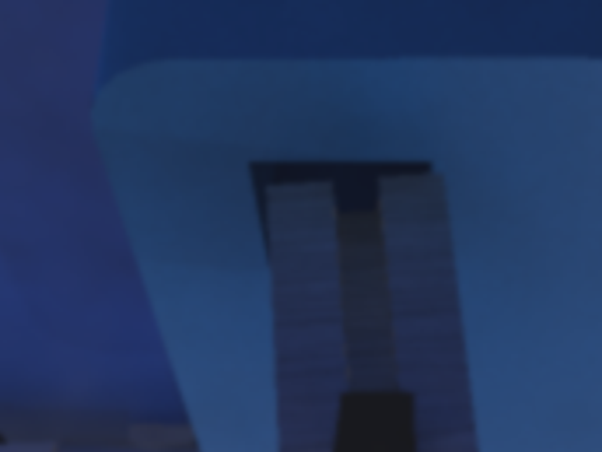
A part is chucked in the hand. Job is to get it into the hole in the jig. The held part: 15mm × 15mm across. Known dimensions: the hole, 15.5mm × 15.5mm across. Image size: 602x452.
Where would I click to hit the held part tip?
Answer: (360, 236)

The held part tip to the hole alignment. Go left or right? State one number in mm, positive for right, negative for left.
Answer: -1.3

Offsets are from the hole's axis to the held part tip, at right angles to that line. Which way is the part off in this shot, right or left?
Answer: It's off to the right.

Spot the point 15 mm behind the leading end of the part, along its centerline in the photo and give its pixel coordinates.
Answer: (372, 376)

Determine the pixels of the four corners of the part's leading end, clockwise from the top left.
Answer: (266, 186), (443, 172), (444, 281), (284, 294)

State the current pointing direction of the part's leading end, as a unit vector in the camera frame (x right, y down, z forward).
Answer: [-0.10, -0.87, 0.49]

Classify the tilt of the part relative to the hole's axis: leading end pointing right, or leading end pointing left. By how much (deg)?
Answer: Left, 5°

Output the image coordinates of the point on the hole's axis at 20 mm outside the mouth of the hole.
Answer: (338, 414)

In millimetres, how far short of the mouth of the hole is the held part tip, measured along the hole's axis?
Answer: 1.3 mm

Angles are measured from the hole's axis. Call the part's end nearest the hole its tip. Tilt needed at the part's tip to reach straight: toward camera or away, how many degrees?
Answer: Toward, 3°

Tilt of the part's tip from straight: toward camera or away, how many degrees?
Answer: Away, 3°

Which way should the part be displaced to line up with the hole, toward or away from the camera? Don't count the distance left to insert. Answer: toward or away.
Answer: toward

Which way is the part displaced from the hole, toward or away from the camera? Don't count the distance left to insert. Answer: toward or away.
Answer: away

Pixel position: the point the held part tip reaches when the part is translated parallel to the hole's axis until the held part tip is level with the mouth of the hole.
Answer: (360, 225)

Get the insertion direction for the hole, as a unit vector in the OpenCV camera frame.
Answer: [0.00, -0.89, 0.45]

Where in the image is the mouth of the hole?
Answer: (346, 217)

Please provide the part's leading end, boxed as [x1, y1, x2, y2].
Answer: [266, 172, 444, 294]
